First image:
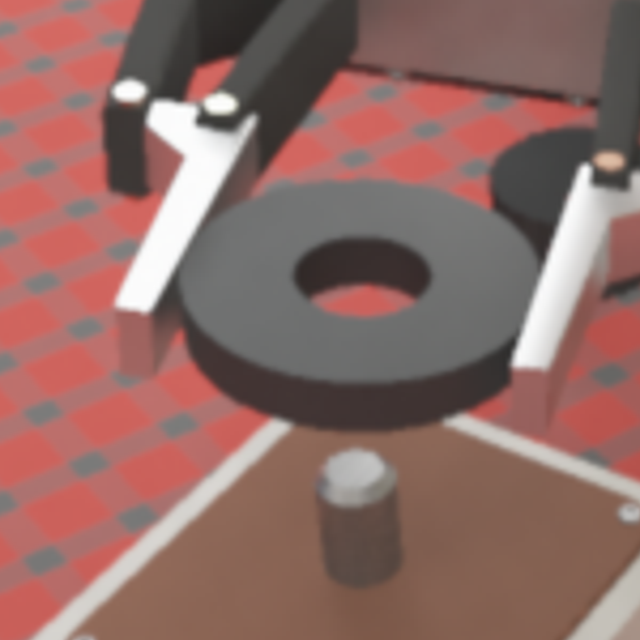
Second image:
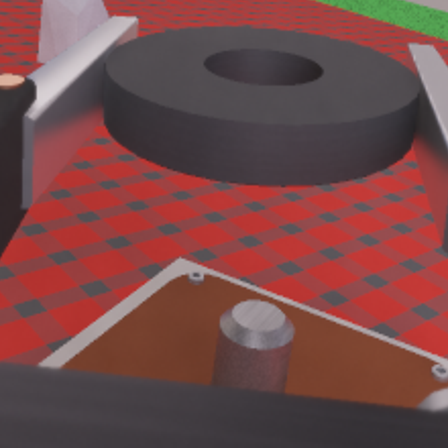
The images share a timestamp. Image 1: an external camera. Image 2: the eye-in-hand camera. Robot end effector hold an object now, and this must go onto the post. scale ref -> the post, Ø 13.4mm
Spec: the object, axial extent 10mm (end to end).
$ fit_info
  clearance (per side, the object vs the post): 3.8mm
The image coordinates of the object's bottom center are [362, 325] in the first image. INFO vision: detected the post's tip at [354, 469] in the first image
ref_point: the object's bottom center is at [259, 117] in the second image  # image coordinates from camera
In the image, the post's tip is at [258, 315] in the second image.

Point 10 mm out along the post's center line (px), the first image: [350, 422]
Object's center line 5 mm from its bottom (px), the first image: [362, 299]
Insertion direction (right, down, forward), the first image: [-0.03, 0.77, 0.64]
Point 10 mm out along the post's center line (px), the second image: [266, 262]
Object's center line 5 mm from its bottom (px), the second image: [261, 90]
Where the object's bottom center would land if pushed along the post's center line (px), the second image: [233, 296]
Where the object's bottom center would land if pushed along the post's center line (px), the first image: [377, 491]
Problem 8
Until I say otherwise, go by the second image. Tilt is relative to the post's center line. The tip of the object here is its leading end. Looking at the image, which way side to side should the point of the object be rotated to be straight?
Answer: Left
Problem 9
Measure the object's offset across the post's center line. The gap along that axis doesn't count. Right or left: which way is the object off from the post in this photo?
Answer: It's off to the left.
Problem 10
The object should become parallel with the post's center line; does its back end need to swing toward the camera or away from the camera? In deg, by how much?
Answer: Away, 3°
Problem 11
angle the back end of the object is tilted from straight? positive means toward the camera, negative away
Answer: +3°
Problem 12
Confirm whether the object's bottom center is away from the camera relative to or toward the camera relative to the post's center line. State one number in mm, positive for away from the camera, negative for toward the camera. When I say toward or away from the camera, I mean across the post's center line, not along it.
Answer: 4.7
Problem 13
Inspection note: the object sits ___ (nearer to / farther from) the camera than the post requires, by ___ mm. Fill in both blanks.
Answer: Farther from, 4.7 mm
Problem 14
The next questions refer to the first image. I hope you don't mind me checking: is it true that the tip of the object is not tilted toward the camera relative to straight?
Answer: No
